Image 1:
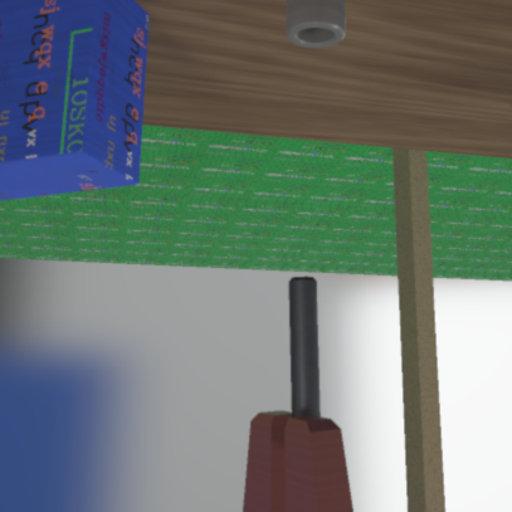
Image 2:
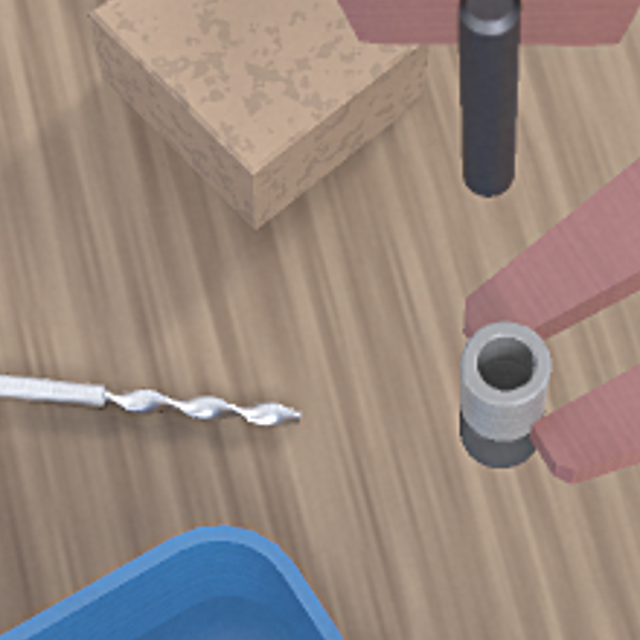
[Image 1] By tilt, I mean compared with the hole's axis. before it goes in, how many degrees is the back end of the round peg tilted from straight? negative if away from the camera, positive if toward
-2°

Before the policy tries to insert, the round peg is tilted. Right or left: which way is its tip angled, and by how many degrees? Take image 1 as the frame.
Left, 2 degrees

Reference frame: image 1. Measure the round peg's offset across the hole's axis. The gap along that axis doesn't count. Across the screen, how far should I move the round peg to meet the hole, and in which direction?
2 mm to the right

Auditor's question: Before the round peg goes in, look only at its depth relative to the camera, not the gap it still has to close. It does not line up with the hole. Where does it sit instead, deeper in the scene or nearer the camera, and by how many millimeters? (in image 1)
Deeper in the scene, 2 mm

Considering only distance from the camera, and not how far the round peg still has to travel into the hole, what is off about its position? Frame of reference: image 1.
It is too far from the camera
